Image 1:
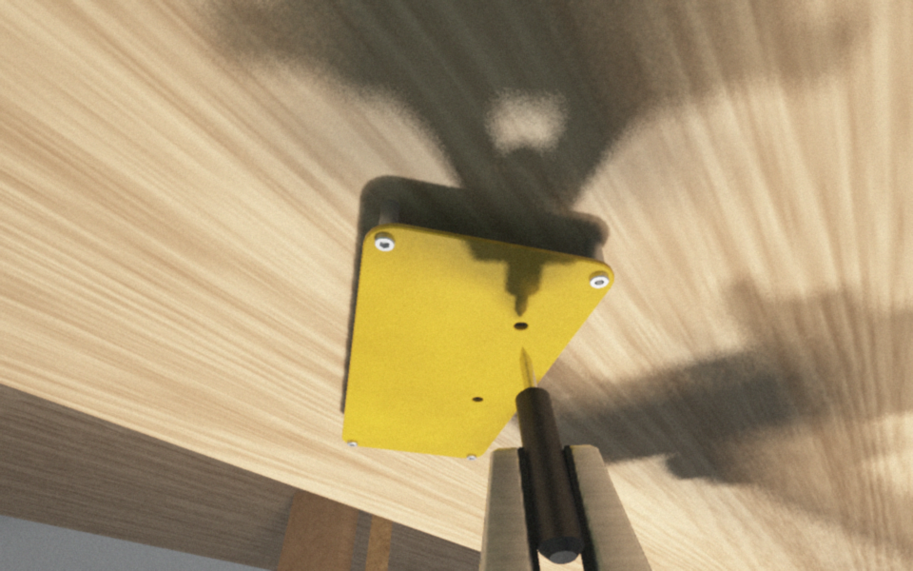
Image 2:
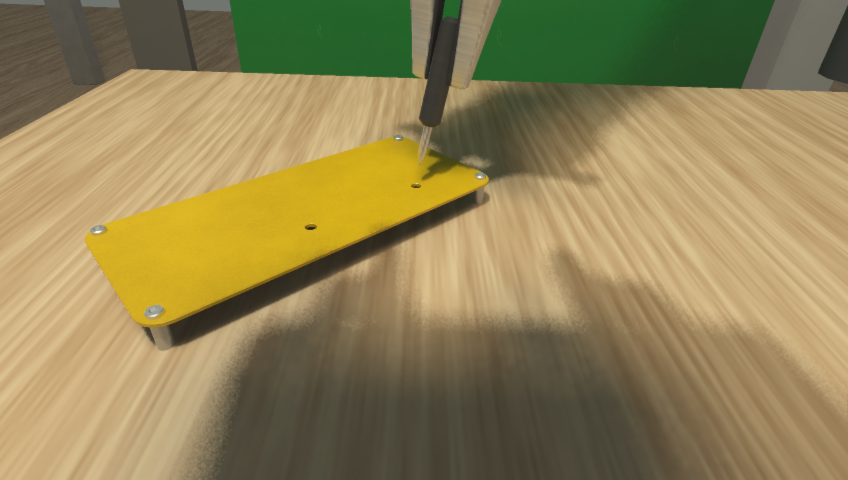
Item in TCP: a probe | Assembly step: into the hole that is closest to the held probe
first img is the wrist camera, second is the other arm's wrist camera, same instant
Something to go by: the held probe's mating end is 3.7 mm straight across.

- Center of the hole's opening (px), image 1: [520, 326]
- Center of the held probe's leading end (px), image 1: [522, 347]
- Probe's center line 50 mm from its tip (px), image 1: [552, 503]
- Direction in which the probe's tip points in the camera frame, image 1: [-0.03, -0.59, 0.80]
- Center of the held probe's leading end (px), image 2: [418, 166]
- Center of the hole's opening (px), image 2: [416, 185]
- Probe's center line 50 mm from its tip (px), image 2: [446, 48]
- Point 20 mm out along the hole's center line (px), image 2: [417, 143]
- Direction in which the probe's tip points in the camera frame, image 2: [-0.23, 0.90, 0.38]
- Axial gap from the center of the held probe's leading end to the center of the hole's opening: 8.7 mm
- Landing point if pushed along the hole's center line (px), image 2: [418, 184]
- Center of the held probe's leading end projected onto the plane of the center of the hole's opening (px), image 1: [521, 323]
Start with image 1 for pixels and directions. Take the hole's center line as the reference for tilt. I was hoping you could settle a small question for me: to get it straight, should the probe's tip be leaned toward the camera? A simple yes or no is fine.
Yes
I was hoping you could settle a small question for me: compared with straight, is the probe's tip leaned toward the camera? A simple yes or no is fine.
No
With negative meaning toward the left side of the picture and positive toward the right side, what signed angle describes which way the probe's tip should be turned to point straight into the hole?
+5°
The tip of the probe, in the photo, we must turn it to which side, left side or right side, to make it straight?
right
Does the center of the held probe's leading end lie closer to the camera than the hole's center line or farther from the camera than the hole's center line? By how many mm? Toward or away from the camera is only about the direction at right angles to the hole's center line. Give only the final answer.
Closer, 1.8 mm
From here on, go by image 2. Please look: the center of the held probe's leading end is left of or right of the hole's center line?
Right
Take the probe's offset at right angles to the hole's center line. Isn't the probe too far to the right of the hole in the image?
Yes
